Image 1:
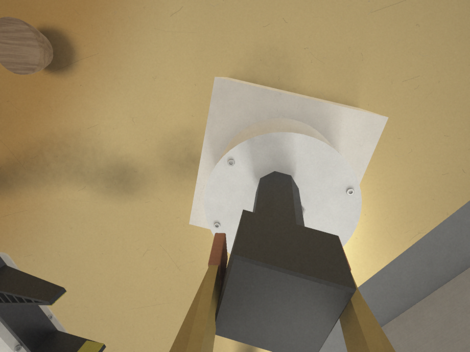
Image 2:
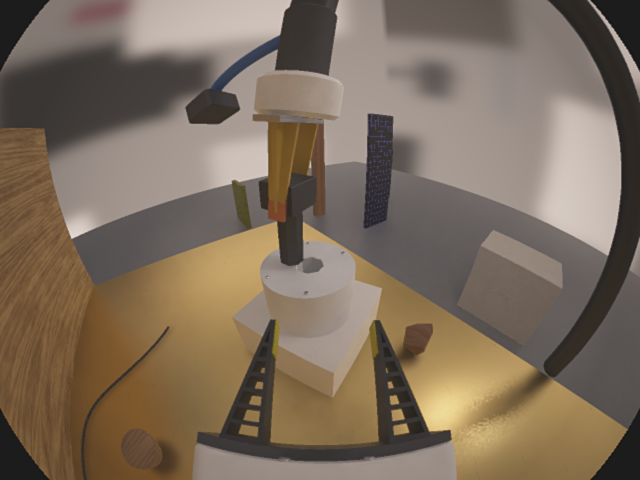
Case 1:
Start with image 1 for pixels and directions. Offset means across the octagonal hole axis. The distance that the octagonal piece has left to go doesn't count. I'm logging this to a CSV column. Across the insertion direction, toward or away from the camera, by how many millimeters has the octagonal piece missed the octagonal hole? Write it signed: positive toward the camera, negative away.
23
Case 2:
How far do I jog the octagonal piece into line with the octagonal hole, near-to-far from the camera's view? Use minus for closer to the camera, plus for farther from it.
+23 mm
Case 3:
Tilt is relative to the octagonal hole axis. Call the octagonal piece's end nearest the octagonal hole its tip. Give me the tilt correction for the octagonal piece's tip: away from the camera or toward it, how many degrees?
Away from the camera, 3°
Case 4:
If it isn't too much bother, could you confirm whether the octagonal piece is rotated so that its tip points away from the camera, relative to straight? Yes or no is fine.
No
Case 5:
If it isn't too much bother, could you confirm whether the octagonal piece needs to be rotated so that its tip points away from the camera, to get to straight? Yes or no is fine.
Yes
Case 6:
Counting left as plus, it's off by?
2 mm
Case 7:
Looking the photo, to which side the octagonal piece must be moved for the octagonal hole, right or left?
Right
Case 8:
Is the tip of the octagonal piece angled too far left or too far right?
Too far right
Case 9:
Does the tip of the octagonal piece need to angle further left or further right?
Further left
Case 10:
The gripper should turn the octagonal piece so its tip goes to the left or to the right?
So the tip goes to the left.
